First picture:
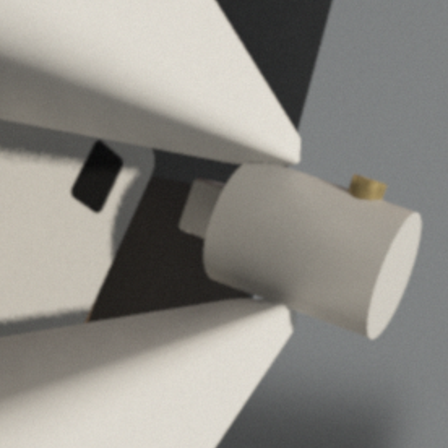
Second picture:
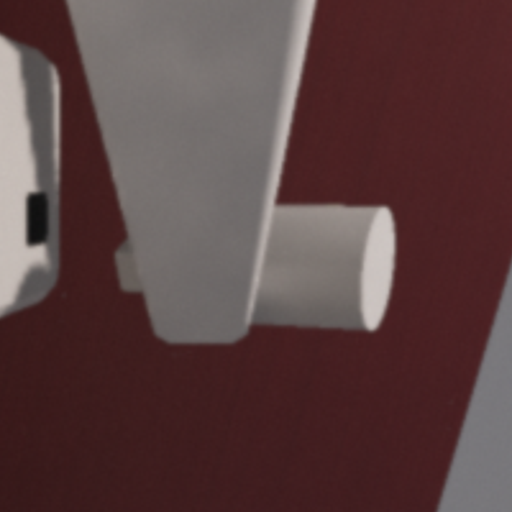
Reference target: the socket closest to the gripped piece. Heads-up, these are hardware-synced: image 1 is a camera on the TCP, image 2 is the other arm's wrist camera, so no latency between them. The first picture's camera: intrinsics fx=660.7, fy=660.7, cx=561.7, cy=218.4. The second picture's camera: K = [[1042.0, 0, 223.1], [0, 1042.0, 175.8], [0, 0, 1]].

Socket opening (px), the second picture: (37, 219)
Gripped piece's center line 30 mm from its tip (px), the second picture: (376, 266)
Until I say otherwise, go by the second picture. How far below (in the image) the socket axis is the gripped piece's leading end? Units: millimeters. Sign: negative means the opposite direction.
4.7
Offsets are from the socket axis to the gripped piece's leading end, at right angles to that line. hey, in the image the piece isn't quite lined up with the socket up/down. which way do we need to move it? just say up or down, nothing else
up
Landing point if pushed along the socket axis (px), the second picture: (36, 257)
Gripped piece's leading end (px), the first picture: (198, 204)
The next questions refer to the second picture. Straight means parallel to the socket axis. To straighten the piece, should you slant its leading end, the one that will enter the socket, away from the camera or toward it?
toward
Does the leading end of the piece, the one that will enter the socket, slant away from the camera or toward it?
away
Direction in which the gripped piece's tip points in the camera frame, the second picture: [-0.94, 0.00, 0.35]
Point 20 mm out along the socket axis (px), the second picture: (198, 219)
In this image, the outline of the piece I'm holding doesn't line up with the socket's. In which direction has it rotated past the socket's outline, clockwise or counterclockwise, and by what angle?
Counterclockwise, 24°.
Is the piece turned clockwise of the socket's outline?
No.
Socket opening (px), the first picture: (98, 177)
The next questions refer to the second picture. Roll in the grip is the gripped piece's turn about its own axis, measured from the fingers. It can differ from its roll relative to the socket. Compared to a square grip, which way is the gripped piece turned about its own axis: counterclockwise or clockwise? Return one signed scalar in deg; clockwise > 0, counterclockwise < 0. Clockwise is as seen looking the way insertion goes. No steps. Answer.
1
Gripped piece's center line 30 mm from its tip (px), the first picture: (393, 274)
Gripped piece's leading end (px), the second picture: (130, 258)
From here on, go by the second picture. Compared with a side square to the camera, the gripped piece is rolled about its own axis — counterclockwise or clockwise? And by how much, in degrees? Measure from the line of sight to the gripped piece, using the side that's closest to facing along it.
Counterclockwise, 29°
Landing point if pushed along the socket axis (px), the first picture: (118, 194)
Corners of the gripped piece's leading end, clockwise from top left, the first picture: (194, 177), (219, 181), (202, 230), (177, 228)
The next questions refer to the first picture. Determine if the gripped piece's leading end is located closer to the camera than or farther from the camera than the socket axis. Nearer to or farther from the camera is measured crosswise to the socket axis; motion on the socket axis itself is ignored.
Farther
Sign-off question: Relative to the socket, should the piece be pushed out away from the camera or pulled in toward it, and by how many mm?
In toward the camera, 4.2 mm
